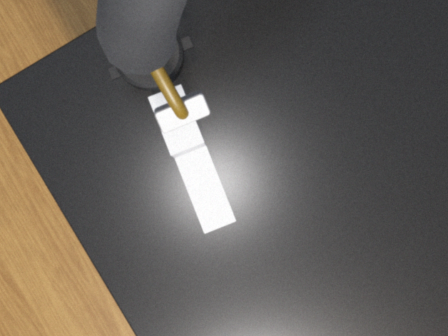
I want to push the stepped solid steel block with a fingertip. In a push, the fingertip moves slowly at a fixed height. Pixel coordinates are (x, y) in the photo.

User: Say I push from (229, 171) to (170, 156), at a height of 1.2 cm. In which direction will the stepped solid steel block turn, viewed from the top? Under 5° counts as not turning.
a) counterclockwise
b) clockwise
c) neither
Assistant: b
